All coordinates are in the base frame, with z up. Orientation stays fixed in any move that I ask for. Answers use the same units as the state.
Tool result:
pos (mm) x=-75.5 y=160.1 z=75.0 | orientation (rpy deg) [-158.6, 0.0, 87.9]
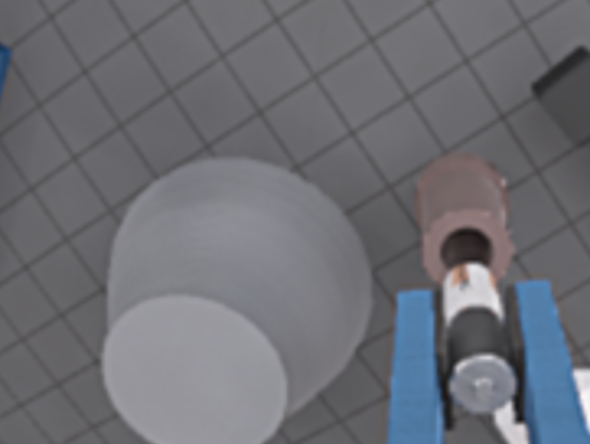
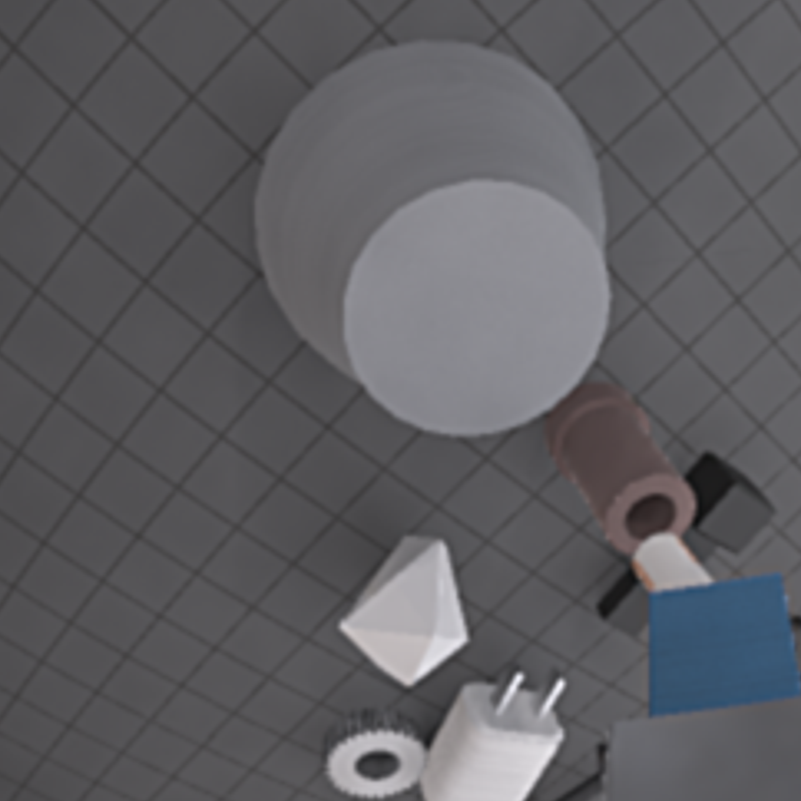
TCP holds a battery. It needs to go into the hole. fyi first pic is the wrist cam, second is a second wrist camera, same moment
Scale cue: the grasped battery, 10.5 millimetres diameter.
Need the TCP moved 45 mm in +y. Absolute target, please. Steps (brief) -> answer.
Now at x=-75.5 y=160.1 z=75.0
Move by x=0.0 y=45.0 z=0.0
x: -75.5 + 0.0 = -75.5
y: 160.1 + 45.0 = 205.1
z: 75.0 + 0.0 = 75.0
Final answer: x=-75.5 y=205.1 z=75.0
